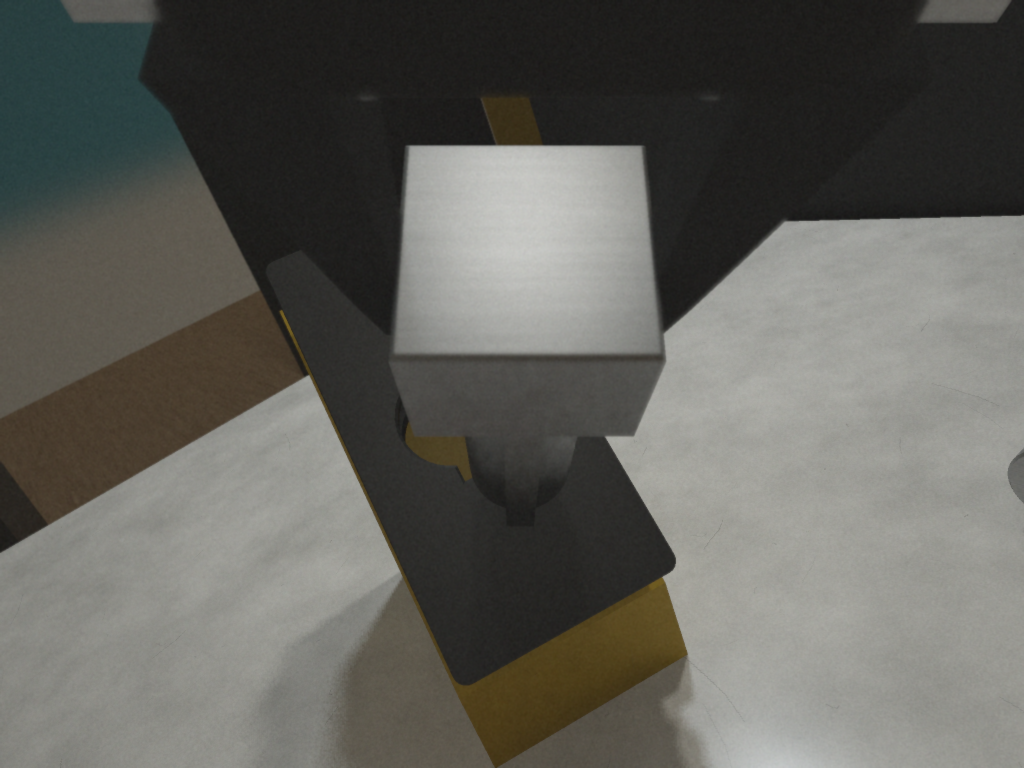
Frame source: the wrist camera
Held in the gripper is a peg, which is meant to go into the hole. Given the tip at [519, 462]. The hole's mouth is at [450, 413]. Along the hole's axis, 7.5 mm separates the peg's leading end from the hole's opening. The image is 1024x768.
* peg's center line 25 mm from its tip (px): [520, 436]
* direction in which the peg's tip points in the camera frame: [0.00, 0.42, 0.91]
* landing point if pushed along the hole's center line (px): [518, 467]
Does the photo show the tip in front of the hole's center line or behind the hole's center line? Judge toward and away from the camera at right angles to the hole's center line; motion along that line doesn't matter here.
in front
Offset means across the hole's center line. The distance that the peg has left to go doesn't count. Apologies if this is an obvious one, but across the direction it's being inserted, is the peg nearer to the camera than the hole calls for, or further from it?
nearer
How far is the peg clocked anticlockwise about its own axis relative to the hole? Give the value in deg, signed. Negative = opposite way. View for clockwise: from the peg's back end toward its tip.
-28
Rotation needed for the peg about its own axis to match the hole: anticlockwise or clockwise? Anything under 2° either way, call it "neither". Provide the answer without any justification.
anticlockwise
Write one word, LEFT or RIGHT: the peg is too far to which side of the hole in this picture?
RIGHT
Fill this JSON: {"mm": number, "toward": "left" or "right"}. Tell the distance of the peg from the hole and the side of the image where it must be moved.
{"mm": 24, "toward": "left"}
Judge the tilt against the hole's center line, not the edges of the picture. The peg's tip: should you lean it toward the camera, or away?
away
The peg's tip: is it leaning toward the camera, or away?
toward
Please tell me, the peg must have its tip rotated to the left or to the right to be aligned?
To the left.
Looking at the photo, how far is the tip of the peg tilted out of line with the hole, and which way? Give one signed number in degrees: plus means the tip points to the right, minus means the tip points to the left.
2°
